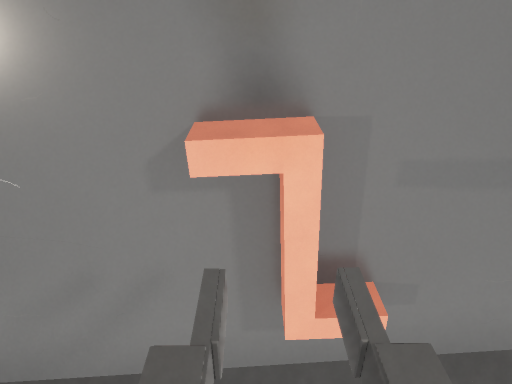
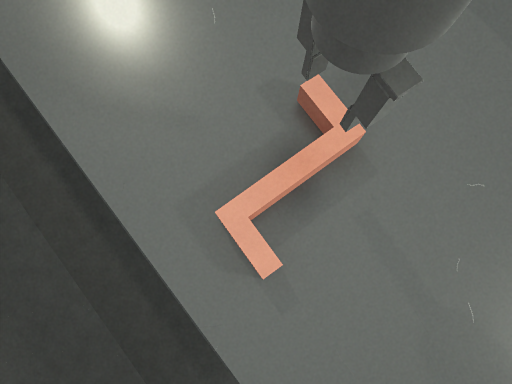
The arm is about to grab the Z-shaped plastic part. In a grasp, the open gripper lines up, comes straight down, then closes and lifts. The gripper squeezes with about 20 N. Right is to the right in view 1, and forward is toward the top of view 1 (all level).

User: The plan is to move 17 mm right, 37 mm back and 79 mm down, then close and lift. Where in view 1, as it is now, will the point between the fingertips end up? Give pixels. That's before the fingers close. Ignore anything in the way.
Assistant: [297, 240]

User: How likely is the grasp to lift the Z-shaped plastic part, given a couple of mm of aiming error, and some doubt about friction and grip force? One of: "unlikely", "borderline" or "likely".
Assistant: likely

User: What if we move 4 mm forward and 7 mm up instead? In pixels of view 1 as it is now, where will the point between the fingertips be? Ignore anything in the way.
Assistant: [282, 289]

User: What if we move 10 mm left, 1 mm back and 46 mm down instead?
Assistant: [253, 222]

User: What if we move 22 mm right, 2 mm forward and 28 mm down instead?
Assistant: [324, 236]

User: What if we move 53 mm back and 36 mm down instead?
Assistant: [272, 312]
